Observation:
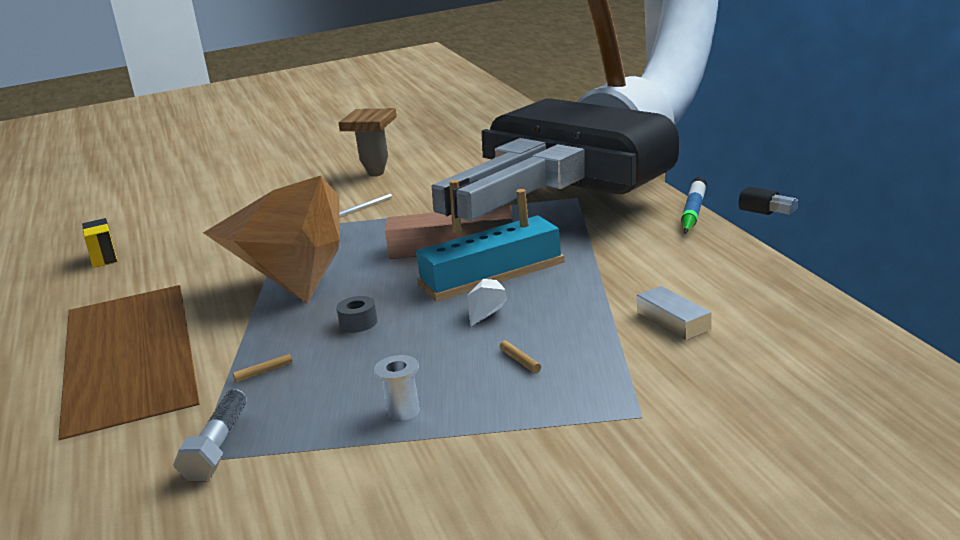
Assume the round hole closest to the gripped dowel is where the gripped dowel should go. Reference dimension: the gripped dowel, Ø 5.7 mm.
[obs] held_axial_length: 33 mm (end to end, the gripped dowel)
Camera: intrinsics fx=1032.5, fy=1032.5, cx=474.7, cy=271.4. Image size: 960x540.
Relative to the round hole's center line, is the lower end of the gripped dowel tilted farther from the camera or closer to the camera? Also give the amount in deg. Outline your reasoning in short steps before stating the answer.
If it were straight, the gripped dowel would be seen about 67° from end-on
It's seen about 69° from end-on
Its top leans 69 - 67 = 2° farther from the camera, so its lower end points closer to the camera
Answer: closer, 2 degrees
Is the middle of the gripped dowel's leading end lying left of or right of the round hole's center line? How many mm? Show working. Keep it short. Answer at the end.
Lower end at (456, 231), round hole at (455, 245)
Gap along the axis ≈ 8.7 mm
Pushed straight in, it lands at (458, 243)
Its miss has a component of 3.1 px right
Scale that way ≈ 1.58 px/mm
Offset = 3.1 / 1.58 = 2.0 mm
Answer: right, 2.0 mm
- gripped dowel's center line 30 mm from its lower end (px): (454, 186)
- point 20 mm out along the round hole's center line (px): (451, 216)
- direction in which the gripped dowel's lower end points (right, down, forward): [0.05, 0.92, 0.39]
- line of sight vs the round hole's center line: 67 degrees
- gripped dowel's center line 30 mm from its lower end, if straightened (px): (451, 186)
